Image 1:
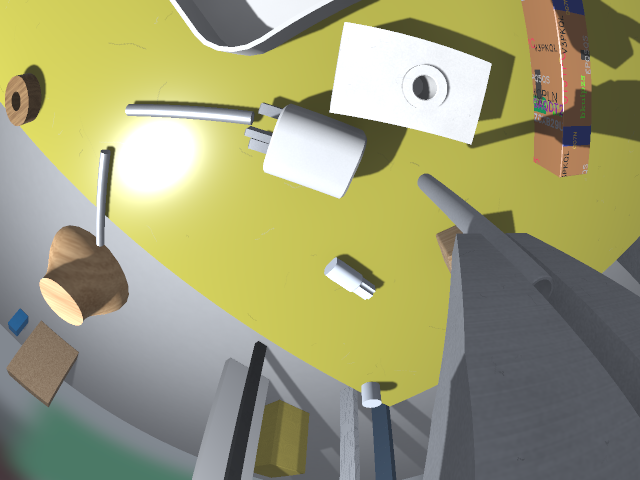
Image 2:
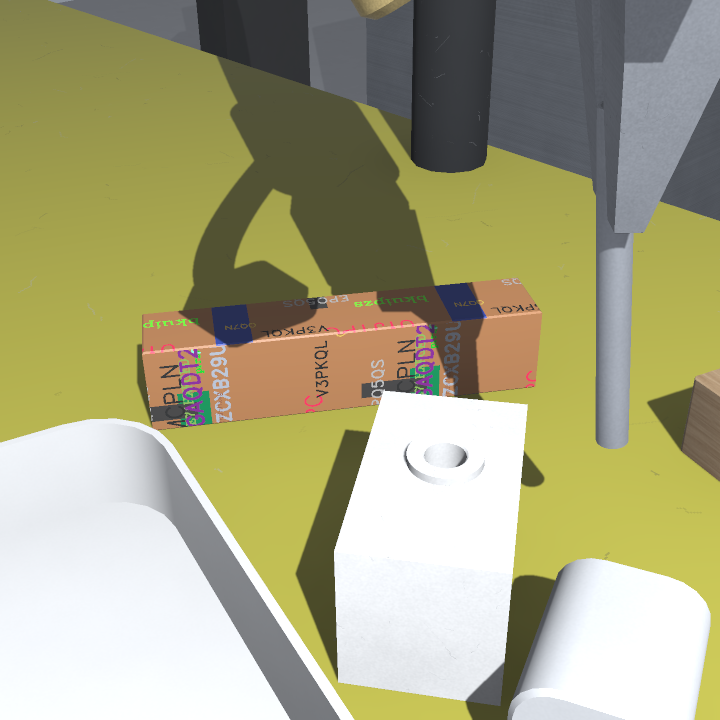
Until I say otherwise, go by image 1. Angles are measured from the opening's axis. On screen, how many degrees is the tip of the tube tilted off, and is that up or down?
6°, down

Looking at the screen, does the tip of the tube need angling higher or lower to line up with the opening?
Higher

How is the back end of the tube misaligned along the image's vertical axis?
Tilted up

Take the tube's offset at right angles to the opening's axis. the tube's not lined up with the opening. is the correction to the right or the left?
to the left

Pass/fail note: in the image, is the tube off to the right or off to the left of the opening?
Off to the right

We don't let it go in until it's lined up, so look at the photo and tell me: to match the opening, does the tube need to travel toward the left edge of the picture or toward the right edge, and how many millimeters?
Toward the left edge, 4 mm

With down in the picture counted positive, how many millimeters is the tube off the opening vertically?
44 mm
